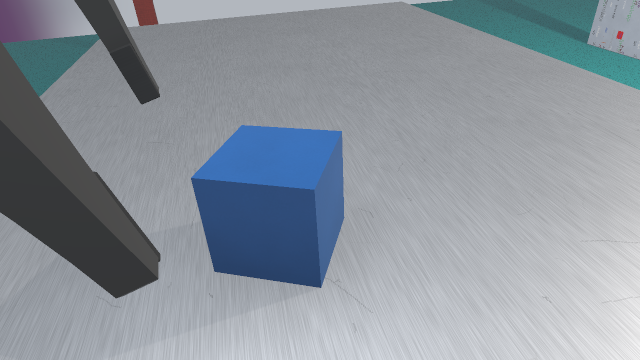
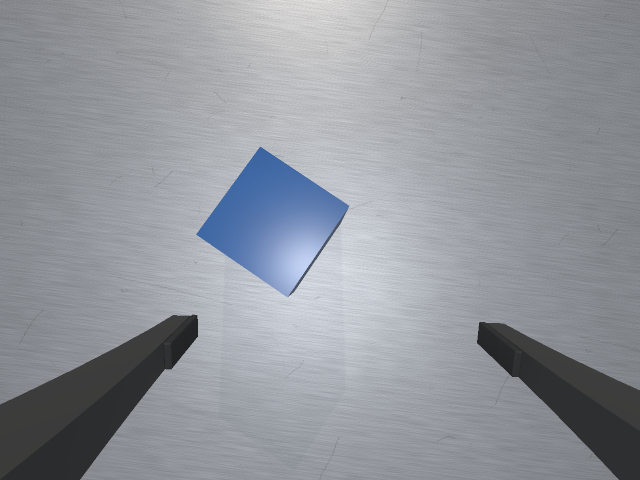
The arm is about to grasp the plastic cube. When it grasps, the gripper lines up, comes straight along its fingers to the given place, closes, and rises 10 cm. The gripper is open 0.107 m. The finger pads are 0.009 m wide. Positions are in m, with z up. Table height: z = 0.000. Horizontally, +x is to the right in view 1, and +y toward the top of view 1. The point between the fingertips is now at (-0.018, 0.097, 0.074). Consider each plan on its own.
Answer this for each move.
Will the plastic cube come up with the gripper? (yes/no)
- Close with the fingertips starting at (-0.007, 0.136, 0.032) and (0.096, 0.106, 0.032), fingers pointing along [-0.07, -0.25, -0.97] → no
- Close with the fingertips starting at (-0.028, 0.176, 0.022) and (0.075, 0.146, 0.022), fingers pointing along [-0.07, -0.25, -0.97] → yes
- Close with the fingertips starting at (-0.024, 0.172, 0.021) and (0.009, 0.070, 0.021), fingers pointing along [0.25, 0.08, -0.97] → no
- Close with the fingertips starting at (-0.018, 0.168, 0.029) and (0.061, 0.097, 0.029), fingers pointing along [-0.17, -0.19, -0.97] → yes
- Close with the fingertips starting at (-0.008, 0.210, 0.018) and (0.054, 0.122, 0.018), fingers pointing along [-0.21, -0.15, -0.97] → no
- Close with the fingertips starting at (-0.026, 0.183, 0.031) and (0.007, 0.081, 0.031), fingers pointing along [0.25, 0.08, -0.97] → no
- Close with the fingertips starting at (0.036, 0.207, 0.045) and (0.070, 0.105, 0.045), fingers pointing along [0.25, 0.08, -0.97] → no
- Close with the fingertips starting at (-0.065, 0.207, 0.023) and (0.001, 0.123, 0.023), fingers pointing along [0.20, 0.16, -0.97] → no
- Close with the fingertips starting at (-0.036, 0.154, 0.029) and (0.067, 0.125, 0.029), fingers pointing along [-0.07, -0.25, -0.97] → yes
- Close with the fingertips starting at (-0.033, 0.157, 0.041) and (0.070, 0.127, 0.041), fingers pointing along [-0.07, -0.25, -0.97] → yes
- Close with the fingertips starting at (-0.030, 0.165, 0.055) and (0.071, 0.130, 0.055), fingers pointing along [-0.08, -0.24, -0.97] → no
